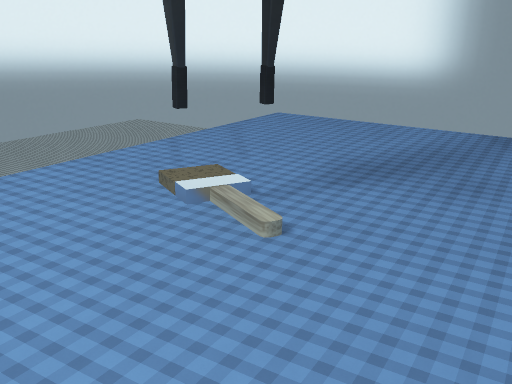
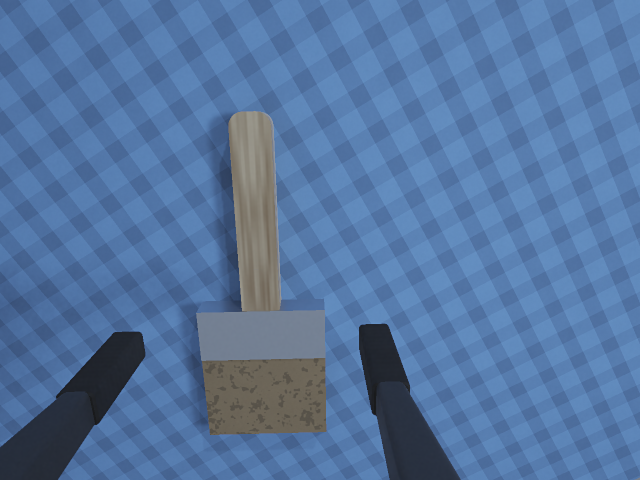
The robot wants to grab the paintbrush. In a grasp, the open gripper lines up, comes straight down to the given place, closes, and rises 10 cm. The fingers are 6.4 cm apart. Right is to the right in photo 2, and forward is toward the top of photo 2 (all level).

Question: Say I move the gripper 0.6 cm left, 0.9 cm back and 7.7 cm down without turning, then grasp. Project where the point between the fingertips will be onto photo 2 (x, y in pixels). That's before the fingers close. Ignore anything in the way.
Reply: [262, 276]

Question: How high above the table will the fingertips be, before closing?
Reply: 0.7 cm

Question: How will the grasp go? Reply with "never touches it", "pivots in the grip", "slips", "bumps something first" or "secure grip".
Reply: secure grip

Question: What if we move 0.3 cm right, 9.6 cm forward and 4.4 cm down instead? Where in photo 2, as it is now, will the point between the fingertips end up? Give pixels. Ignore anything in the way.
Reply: [267, 18]

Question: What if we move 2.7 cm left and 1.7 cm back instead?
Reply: [167, 390]

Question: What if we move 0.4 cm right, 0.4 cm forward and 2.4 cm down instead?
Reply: [271, 294]

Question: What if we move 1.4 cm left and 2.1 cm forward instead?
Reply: [198, 273]

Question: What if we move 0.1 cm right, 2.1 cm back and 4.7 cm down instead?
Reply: [271, 328]

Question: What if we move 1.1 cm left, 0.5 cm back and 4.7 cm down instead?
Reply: [241, 293]

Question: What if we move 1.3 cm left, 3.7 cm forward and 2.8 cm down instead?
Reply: [220, 201]

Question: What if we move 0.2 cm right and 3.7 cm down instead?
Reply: [271, 290]
